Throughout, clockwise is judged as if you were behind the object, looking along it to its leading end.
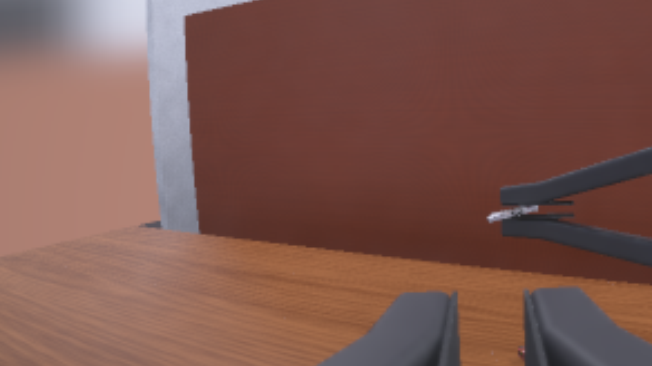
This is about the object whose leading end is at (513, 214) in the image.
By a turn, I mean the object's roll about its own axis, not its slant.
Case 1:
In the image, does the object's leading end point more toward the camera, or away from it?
toward
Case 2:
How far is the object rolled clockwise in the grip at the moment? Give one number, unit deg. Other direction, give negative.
13
